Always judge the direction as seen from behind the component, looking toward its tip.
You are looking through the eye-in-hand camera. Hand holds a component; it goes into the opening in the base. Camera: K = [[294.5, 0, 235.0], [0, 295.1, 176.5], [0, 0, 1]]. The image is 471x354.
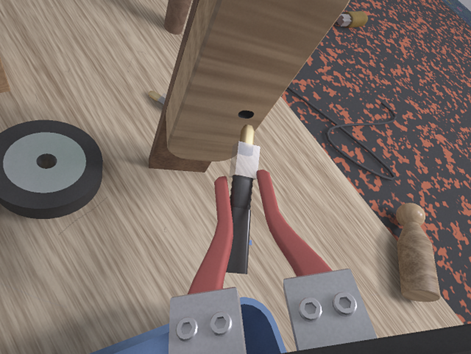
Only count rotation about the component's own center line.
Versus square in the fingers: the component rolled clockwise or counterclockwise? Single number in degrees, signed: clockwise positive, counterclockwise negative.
+27
